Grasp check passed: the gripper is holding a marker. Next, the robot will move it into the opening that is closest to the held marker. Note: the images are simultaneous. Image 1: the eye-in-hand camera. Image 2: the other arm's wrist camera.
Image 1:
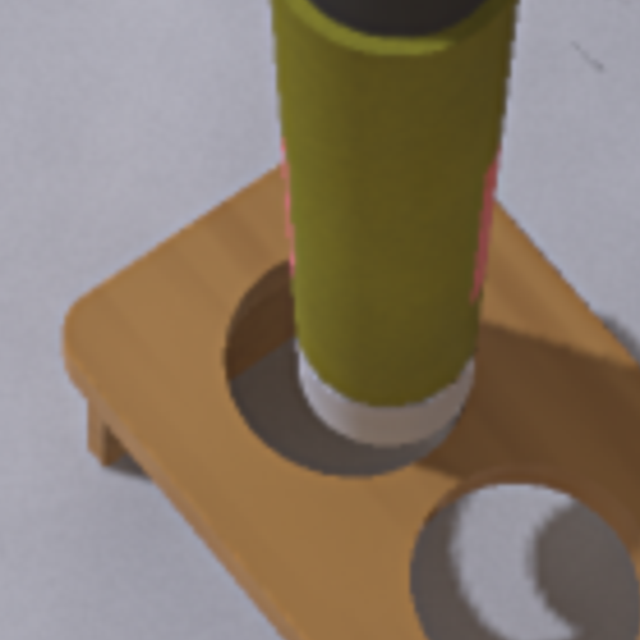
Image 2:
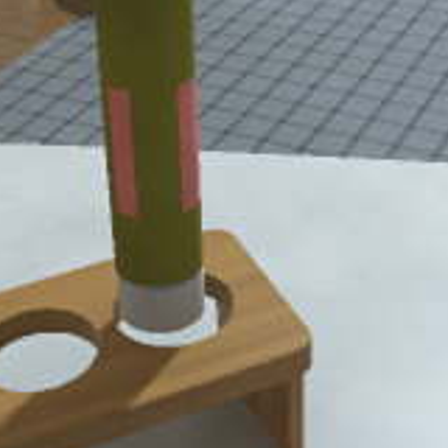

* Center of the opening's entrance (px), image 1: x=348, y=360
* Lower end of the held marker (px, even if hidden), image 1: x=386, y=368
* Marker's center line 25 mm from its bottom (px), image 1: x=389, y=253
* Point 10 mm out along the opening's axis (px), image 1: x=360, y=318
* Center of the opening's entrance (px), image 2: x=173, y=305
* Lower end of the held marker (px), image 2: x=162, y=312
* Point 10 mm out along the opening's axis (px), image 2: x=168, y=264
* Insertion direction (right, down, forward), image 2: [0.07, 0.81, 0.58]
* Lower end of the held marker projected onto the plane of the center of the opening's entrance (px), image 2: x=162, y=316
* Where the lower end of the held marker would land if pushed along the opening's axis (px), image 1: x=385, y=372
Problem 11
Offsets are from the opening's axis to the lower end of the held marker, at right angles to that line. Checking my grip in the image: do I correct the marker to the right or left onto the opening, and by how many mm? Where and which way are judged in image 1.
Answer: Left, 3.6 mm
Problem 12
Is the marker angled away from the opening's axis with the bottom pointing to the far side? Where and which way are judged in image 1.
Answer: Yes
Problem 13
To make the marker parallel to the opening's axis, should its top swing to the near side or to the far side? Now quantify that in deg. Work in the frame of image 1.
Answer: 1.8° to the far side
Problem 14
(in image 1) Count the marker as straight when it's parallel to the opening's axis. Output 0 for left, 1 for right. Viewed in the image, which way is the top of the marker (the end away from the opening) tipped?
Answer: 0
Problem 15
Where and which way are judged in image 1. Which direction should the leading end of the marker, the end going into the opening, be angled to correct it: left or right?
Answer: left
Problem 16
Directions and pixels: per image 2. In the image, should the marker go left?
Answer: No
